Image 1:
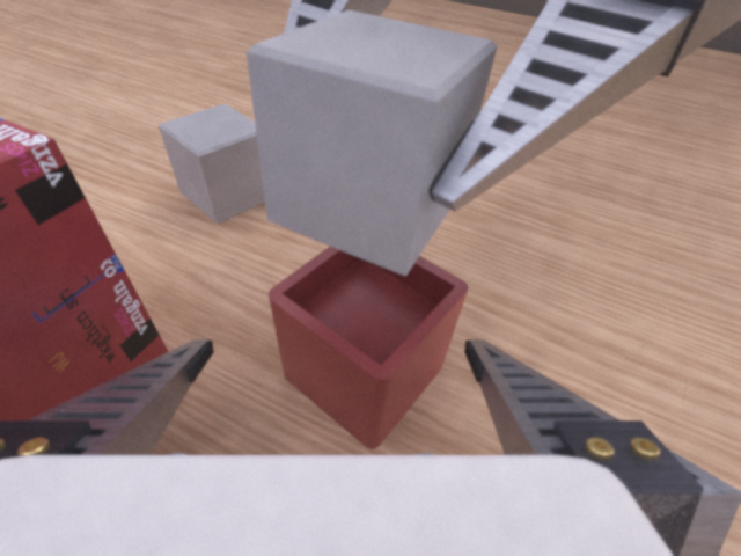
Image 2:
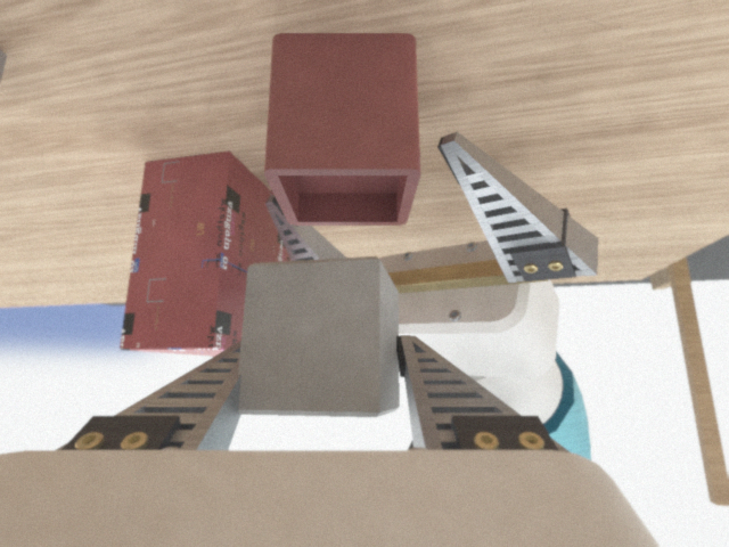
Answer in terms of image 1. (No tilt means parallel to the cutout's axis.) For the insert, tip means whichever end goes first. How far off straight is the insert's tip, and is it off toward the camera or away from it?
2.2°, toward the camera

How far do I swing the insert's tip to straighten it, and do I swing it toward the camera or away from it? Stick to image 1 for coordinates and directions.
2.2°, away from the camera

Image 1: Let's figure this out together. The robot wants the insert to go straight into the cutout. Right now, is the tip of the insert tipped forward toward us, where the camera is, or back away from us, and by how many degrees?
Forward toward us, 2.2 degrees.

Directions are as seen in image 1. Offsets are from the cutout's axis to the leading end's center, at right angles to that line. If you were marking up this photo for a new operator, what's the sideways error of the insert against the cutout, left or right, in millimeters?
Left, 1.9 mm

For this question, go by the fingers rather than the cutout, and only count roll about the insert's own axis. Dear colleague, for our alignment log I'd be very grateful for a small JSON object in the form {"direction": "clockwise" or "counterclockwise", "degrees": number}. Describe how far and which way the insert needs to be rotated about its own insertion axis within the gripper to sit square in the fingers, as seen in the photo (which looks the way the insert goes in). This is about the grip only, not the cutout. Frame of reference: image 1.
{"direction": "clockwise", "degrees": 12.0}

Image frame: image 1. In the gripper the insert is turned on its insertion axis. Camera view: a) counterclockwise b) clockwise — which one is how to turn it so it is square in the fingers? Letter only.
b

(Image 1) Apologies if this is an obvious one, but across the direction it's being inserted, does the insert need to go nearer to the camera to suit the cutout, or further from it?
nearer

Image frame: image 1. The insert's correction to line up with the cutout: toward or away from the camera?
Toward

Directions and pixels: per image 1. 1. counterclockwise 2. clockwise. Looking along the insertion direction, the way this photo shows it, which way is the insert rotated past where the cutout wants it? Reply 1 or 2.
1
